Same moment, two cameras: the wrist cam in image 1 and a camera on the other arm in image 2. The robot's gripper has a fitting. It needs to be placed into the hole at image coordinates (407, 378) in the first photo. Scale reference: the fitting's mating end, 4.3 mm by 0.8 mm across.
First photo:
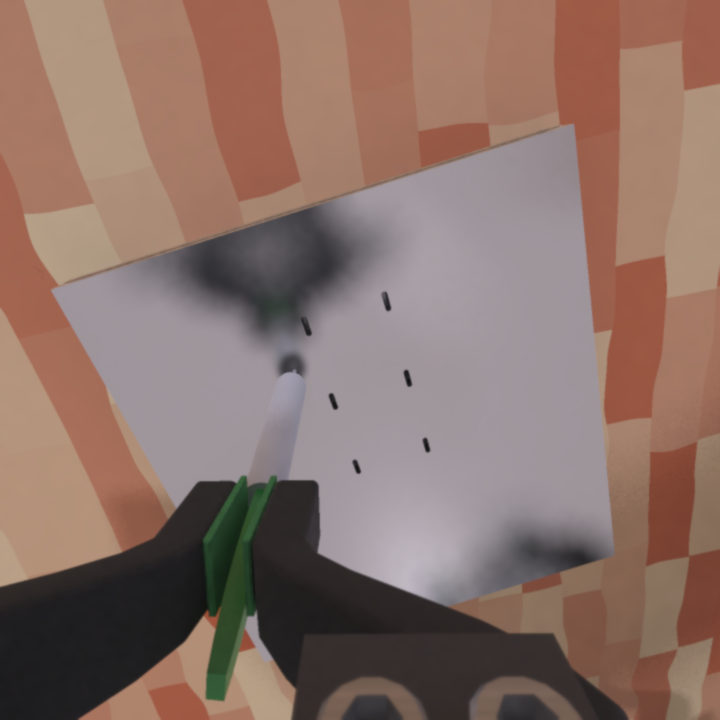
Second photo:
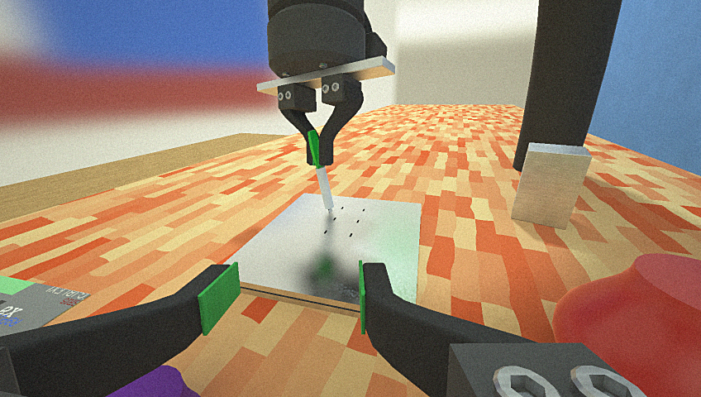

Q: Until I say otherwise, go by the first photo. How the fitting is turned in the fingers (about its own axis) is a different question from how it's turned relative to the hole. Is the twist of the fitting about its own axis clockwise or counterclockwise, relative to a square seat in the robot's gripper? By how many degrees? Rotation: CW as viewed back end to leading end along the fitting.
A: 11° clockwise
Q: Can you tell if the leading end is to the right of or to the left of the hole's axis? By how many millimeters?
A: 26.9 mm left
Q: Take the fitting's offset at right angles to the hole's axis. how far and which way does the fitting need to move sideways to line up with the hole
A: 26.9 mm right
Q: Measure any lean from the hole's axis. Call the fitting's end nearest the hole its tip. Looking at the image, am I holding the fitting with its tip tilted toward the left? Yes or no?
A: No
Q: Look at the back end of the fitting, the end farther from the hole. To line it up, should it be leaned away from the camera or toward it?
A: Toward it
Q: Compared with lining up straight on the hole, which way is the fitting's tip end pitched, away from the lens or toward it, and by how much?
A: Toward the lens, 4°
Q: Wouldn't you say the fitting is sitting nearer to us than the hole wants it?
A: Yes
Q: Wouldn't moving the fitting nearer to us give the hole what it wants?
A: No
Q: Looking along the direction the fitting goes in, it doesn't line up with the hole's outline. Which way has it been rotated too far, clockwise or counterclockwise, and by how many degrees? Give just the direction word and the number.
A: clockwise 26
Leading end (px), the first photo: (293, 376)
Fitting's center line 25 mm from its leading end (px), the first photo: (277, 442)
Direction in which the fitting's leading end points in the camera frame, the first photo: [0.01, -0.47, 0.88]
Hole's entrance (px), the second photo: (357, 221)
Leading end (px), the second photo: (330, 212)
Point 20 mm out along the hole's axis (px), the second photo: (357, 198)
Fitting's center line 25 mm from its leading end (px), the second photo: (324, 185)
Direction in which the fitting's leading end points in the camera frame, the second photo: [0.17, 0.89, 0.41]
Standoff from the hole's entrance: 0.4 mm
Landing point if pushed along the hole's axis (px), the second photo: (330, 212)
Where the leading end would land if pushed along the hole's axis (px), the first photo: (293, 376)
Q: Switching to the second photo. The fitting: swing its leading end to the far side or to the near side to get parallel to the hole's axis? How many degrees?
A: 1° to the near side
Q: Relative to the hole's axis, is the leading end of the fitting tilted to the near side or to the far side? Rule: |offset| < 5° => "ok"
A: ok
